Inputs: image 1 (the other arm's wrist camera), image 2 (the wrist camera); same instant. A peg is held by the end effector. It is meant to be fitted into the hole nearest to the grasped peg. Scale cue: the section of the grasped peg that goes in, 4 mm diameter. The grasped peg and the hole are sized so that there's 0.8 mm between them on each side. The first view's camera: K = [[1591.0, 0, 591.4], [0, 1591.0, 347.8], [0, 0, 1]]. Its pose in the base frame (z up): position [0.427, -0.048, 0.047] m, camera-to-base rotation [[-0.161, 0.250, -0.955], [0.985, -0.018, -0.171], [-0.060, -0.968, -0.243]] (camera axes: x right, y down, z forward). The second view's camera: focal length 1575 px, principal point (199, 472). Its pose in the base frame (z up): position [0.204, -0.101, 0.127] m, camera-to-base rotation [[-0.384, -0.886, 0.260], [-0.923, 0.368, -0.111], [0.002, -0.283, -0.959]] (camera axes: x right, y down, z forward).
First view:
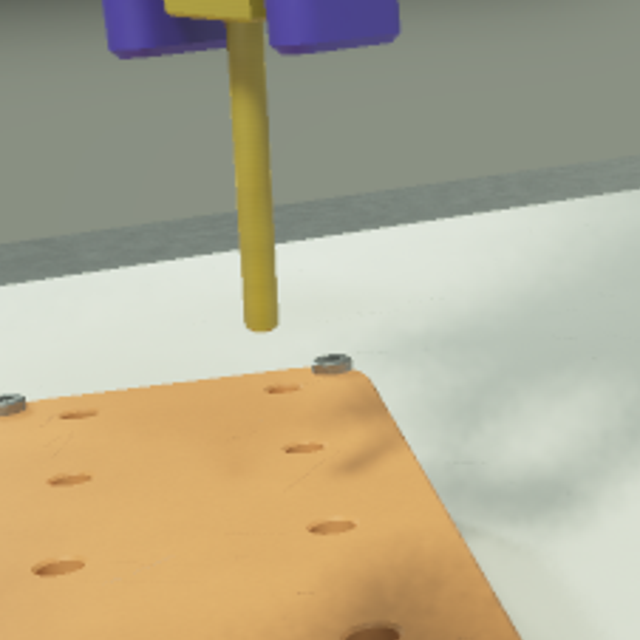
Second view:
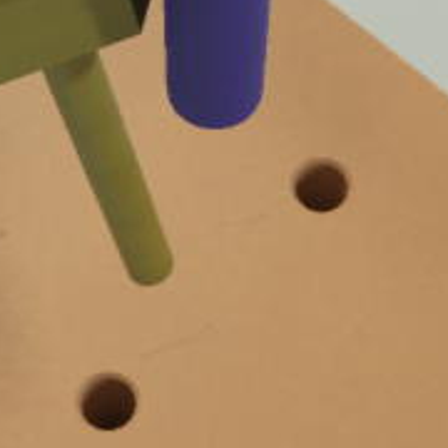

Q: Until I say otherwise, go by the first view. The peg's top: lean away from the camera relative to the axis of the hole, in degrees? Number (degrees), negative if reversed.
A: -11
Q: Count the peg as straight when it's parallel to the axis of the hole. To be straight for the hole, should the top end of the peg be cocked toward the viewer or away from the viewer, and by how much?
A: Away from the viewer, 11°
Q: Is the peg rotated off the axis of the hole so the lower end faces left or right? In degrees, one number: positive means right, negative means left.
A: -3
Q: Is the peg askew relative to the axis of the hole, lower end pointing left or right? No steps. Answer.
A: left
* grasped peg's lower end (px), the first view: (262, 327)
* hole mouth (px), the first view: (333, 524)
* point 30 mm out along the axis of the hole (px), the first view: (307, 282)
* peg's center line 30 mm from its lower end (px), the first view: (247, 75)
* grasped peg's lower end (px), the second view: (150, 267)
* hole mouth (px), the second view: (107, 402)
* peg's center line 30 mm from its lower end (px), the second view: (63, 42)
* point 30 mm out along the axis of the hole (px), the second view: (87, 279)
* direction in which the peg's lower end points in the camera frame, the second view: [0.16, 0.37, 0.91]
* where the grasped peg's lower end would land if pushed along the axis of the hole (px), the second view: (157, 371)
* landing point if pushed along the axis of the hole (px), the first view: (284, 528)
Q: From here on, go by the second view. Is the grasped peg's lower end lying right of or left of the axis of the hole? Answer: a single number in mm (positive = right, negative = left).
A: +5.2
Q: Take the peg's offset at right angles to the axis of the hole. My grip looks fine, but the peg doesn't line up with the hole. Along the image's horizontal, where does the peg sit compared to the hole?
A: To the right of it.
